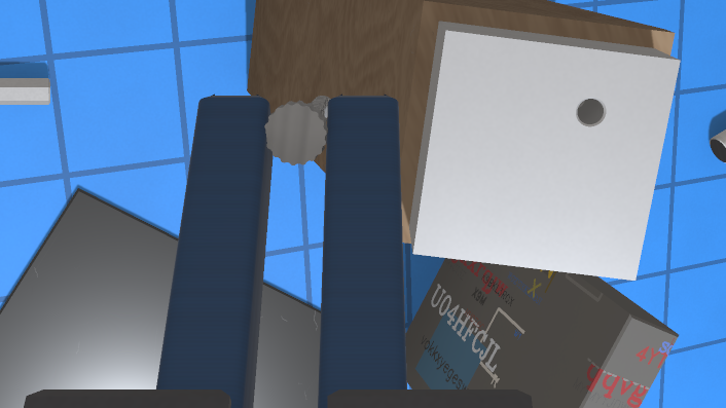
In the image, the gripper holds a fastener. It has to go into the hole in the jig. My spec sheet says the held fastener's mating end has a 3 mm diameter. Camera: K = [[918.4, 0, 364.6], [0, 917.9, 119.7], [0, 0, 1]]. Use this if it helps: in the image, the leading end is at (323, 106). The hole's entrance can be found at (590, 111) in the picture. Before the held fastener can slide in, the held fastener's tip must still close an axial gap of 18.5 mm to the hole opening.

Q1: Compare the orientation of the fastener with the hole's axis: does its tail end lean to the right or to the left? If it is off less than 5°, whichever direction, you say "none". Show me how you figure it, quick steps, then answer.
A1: Leading end at (323, 106)
10 mm back along its center line: (309, 119)
If it were straight, that would be at (319, 122)
The difference has a component of 9.8 px to the left
At about 8.16 px/mm, that's 9.8 / 8.16 = 1.2 mm
Its tail end leans asin(1.2 / 10) = 7° that way, so its leading end points to the right
Answer: left
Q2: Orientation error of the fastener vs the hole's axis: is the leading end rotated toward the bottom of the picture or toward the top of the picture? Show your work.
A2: Leading end at (323, 106)
10 mm back along its center line: (309, 119)
If it were straight, that would be at (319, 122)
The difference has a component of 2.4 px toward the top of the picture
At about 7.97 px/mm, that's 2.4 / 7.97 = 0.3 mm
Its tail end leans asin(0.3 / 10) = 2° that way, so its leading end points toward the bottom of the picture
Answer: down
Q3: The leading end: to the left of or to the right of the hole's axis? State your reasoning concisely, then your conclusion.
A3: Leading end at (323, 106), hole at (590, 111)
Gap along the axis ≈ 18.5 mm
Pushed straight in, it lands at (328, 81)
Its miss has a component of 263.1 px to the left
Scale that way ≈ 6.52 px/mm
Offset = 263.1 / 6.52 = 40.4 mm
Answer: left
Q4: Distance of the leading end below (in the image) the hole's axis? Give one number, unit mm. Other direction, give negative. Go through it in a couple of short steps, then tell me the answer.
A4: Leading end at (323, 106), hole at (590, 111)
Gap along the axis ≈ 18.5 mm
Pushed straight in, it lands at (328, 81)
Its miss has a component of 30.0 px toward the top of the picture
Scale that way ≈ 6.4 px/mm
Offset = 30.0 / 6.4 = 4.7 mm
Answer: -4.7
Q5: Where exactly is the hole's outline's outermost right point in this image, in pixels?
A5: (604, 111)
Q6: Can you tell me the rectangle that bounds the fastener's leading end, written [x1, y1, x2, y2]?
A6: [312, 94, 334, 117]
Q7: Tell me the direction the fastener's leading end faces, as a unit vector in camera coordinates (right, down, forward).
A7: [0.12, -0.18, 0.98]
